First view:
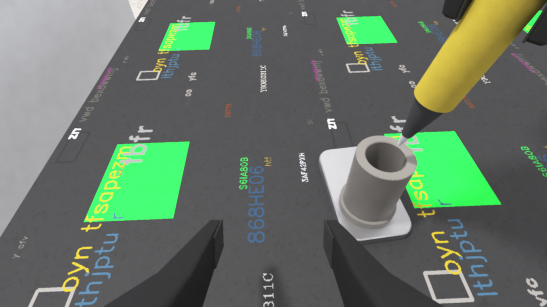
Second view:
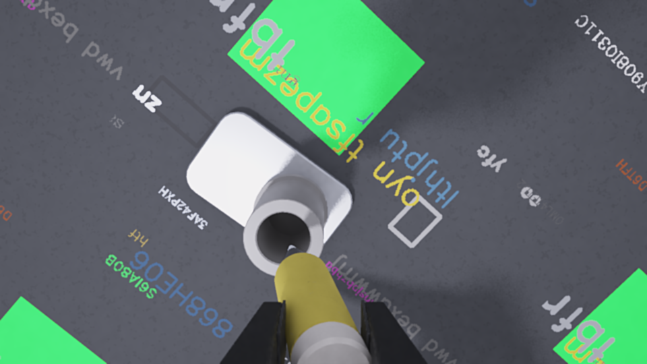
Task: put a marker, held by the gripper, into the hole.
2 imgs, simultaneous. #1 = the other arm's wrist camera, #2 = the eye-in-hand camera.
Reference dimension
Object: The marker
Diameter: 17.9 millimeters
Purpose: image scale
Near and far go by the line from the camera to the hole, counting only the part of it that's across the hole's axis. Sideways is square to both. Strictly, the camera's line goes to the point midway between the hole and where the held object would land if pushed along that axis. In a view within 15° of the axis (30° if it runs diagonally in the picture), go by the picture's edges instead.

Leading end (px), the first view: (399, 144)
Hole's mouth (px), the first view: (386, 156)
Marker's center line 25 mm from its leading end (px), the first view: (423, 112)
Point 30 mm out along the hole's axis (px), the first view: (402, 116)
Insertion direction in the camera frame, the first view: [0.02, 0.66, 0.75]
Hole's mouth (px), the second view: (283, 238)
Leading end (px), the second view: (291, 247)
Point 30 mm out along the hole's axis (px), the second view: (277, 262)
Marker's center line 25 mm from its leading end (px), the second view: (298, 269)
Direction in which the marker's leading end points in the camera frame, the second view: [-0.16, -0.18, 0.97]
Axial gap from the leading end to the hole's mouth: 13 mm
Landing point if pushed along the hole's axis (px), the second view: (293, 238)
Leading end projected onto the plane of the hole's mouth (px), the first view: (392, 159)
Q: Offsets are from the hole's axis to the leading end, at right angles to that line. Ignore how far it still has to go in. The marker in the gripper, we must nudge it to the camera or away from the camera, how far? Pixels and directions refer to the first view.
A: Away from the camera, 1 mm.
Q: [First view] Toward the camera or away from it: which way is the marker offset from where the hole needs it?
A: Toward
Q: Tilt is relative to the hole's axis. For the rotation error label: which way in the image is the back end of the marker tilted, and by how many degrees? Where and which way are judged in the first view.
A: Right, 9.0°
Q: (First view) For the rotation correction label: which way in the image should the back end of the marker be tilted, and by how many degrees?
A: Left, 9.0°
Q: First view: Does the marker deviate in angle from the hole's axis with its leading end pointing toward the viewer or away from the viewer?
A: Away
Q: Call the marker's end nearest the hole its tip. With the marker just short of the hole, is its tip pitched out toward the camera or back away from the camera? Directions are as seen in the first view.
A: Back away from the camera
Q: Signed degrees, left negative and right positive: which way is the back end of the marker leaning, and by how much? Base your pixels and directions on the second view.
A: +9.1°
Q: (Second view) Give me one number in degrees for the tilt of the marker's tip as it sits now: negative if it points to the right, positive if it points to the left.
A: +9.1°
